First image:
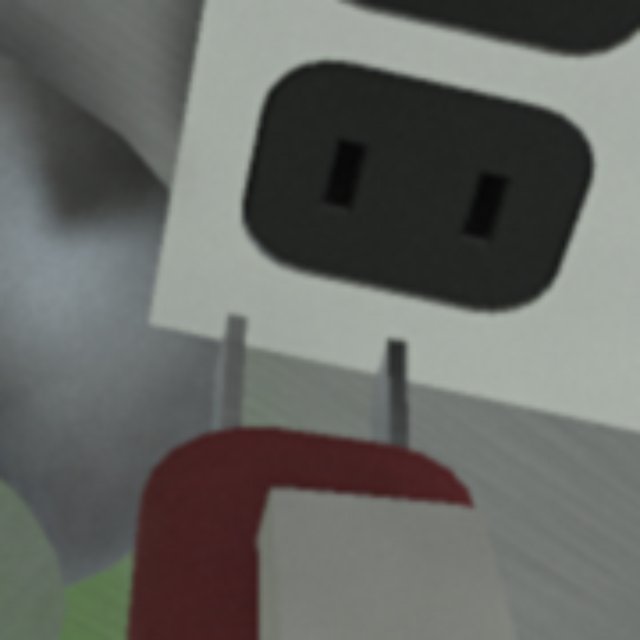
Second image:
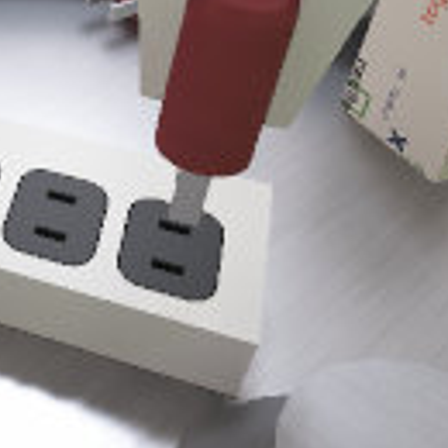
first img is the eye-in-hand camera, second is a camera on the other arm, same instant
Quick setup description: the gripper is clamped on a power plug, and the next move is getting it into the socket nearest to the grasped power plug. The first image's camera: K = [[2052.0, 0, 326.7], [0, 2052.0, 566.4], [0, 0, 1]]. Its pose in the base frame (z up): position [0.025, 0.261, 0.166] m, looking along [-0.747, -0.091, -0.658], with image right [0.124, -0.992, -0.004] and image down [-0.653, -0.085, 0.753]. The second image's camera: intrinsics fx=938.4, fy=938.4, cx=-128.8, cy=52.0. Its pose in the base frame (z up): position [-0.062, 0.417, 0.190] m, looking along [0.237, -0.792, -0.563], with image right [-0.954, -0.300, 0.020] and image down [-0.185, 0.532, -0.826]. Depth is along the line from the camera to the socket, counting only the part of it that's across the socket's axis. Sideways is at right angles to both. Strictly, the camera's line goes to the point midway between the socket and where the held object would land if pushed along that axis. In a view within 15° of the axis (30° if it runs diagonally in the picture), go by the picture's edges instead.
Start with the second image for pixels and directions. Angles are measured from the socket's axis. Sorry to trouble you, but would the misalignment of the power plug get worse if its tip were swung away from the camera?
No
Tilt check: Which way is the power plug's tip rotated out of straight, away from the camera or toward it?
The tip is rotated 6° toward the camera.
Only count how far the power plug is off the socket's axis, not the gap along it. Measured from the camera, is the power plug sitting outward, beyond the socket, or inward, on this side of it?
Inward
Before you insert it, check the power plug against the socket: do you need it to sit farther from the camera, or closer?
Farther
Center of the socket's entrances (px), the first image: [414, 193]
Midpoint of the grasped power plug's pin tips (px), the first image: [310, 353]
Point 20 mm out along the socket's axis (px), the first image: [394, 345]
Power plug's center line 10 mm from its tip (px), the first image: [308, 442]
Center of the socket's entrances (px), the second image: [171, 246]
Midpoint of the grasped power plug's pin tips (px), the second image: [185, 202]
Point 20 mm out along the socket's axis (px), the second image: [187, 191]
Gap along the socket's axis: 23.4 mm
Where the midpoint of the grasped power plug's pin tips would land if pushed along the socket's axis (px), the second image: [166, 267]
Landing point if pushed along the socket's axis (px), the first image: [340, 174]
